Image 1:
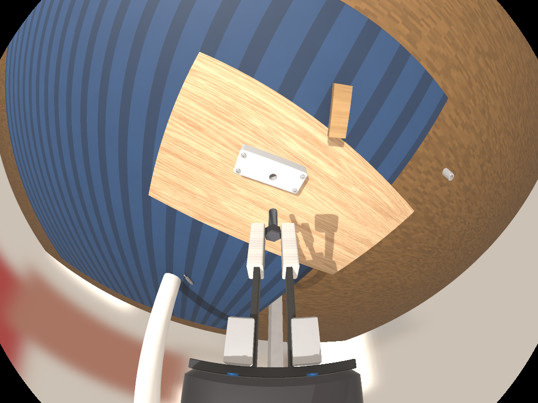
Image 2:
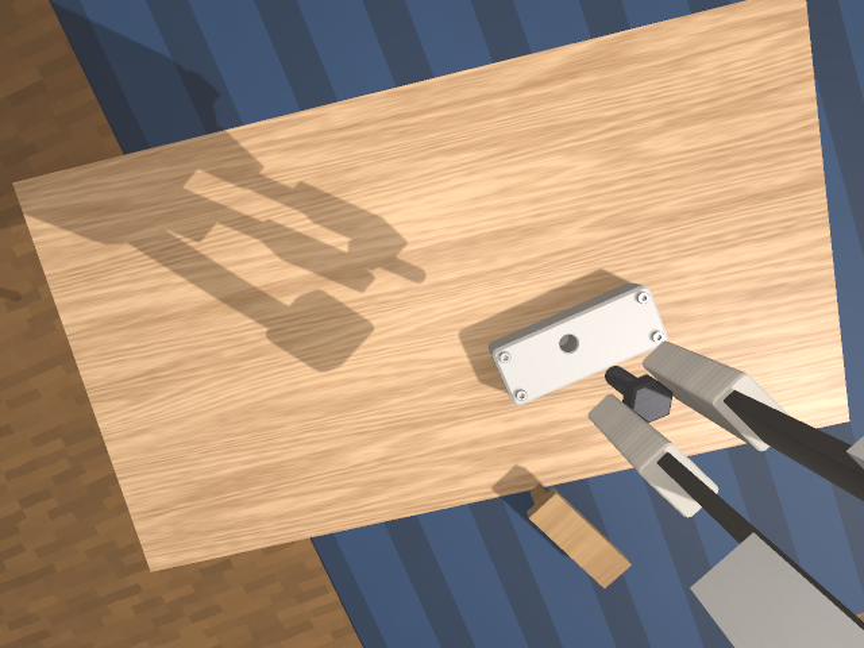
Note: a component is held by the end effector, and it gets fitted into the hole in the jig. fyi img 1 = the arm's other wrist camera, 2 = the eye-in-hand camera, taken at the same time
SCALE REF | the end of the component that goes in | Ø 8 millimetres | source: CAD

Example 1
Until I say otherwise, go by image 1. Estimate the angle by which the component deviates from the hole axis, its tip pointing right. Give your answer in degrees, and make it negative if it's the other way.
0

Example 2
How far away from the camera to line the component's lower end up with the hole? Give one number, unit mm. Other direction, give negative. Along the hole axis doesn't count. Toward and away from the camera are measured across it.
0.0
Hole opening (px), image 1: (273, 177)
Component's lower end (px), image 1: (273, 211)
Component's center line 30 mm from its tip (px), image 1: (273, 235)
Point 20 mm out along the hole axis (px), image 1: (273, 186)
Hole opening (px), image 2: (568, 343)
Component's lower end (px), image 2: (614, 375)
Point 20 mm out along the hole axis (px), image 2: (580, 352)
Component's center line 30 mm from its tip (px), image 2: (650, 400)
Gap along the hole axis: 61.6 mm
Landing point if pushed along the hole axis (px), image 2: (568, 343)
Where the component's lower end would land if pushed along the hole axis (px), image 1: (273, 177)
